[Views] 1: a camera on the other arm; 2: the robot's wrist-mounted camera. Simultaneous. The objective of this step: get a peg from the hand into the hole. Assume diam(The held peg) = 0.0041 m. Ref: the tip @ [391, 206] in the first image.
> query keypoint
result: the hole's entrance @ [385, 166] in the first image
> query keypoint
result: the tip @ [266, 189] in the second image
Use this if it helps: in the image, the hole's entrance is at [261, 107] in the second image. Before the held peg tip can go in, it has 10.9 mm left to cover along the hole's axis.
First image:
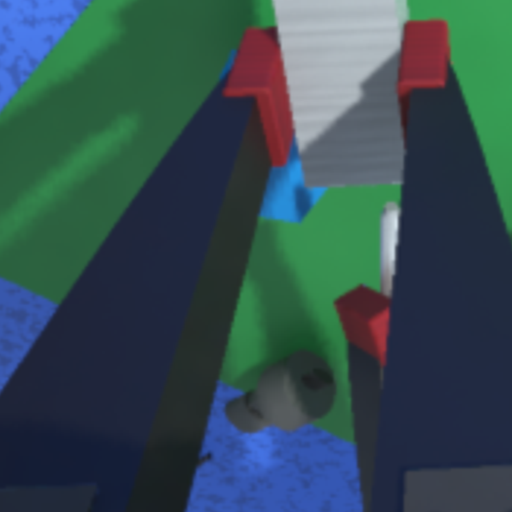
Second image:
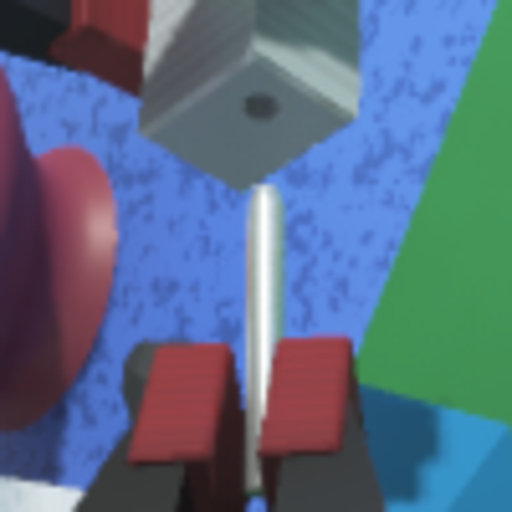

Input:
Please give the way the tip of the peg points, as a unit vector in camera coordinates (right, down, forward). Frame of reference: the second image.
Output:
[-0.07, -0.91, 0.41]
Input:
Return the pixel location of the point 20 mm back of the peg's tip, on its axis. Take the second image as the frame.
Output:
[265, 359]
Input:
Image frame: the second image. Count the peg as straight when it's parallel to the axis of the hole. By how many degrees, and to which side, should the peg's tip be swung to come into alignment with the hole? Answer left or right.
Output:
3 degrees, right
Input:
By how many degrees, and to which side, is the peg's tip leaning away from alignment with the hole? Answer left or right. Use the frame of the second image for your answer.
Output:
3 degrees, left
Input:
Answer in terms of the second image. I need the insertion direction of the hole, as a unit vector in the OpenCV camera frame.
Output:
[-0.06, -0.81, 0.58]
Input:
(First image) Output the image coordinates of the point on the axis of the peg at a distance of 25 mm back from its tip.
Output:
[389, 286]
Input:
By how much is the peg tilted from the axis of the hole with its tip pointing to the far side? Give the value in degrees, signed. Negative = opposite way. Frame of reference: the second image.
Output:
-11
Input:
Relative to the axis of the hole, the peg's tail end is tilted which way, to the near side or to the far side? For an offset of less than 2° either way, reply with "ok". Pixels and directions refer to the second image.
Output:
Far side
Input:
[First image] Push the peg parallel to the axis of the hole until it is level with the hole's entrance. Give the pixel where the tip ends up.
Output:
[386, 161]
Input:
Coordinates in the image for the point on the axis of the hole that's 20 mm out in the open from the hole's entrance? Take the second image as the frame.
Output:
[252, 249]
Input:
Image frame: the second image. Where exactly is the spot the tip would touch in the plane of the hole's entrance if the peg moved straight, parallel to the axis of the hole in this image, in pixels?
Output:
[270, 114]
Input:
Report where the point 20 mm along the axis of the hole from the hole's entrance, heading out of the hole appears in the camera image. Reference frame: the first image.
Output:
[395, 247]
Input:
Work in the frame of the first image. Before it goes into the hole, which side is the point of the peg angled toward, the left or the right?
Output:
It's angled toward the right.
